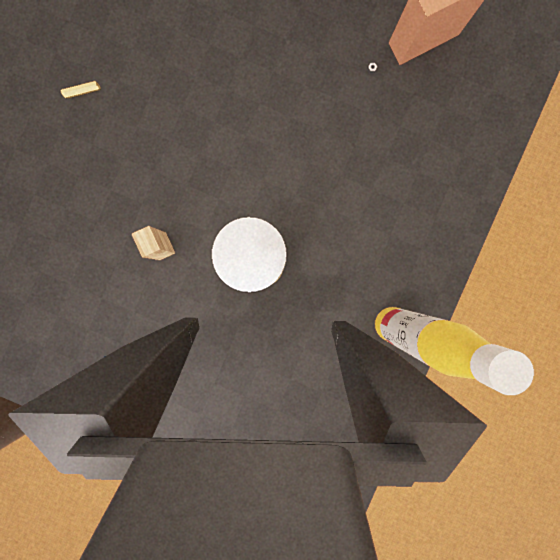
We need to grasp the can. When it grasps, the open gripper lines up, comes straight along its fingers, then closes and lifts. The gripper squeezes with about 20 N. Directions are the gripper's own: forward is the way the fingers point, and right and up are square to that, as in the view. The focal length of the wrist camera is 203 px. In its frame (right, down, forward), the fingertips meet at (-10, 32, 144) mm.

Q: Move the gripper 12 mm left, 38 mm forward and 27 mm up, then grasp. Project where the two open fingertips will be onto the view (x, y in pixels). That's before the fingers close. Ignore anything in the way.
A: (195, 267) and (310, 270)

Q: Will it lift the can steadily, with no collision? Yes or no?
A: Yes
